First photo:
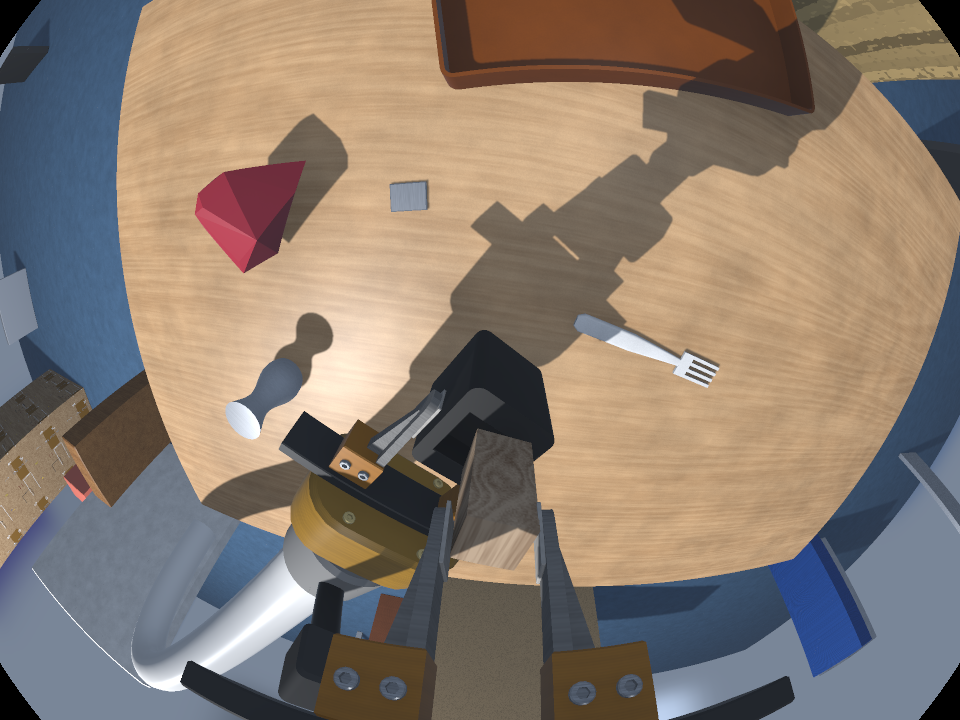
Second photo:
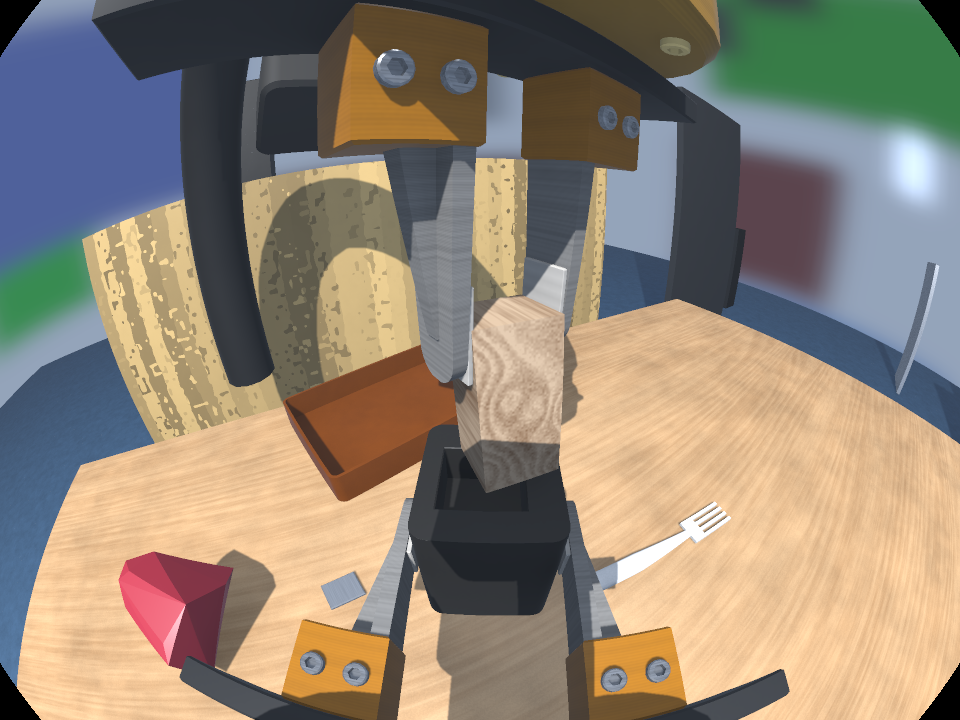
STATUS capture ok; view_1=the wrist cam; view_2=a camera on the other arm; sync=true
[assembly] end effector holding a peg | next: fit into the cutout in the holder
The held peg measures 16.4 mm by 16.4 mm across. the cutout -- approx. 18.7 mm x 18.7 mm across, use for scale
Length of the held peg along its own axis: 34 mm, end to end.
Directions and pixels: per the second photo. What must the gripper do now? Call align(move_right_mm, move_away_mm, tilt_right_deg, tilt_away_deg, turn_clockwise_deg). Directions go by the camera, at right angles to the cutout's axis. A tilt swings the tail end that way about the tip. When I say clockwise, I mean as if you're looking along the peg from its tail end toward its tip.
align(-5.4, -3.2, 4, -4, 22)

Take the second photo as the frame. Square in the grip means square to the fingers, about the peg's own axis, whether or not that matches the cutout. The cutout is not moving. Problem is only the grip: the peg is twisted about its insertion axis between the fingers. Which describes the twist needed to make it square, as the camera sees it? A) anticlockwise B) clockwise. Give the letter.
A

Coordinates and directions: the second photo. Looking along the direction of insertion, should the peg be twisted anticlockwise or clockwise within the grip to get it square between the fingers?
anticlockwise
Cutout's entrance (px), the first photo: (475, 447)
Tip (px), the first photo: (496, 457)
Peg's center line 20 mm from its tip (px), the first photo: (494, 504)
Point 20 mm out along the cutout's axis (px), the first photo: (471, 497)
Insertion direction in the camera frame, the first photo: [0.05, -0.47, 0.88]
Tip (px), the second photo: (507, 458)
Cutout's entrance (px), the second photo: (482, 476)
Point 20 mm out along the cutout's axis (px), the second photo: (482, 403)
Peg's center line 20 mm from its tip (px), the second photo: (503, 378)
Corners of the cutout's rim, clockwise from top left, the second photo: (444, 447), (522, 449), (527, 510), (434, 508)
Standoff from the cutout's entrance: 2.9 mm
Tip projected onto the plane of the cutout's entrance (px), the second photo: (506, 467)
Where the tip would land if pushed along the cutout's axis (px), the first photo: (496, 450)

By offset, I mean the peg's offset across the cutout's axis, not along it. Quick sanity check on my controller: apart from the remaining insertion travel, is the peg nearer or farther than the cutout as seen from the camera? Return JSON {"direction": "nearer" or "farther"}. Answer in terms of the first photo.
{"direction": "farther"}

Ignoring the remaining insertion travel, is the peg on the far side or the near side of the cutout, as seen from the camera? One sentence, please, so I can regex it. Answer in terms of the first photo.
It is on the far side.
